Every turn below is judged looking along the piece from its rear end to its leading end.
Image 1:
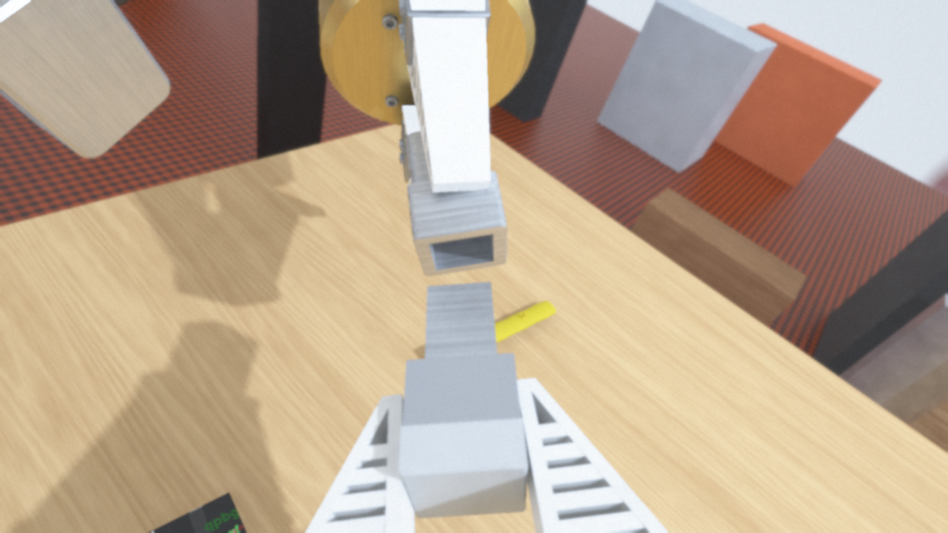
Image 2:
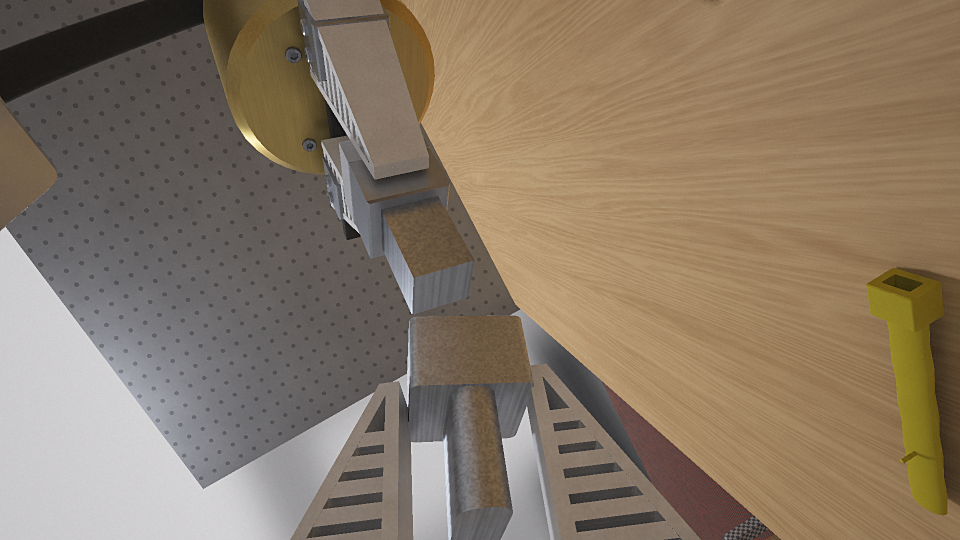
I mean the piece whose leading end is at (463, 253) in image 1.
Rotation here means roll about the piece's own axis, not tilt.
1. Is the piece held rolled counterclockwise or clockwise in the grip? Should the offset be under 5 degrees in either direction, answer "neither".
clockwise

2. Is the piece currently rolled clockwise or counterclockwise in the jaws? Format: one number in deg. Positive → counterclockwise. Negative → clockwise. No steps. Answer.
-10.2
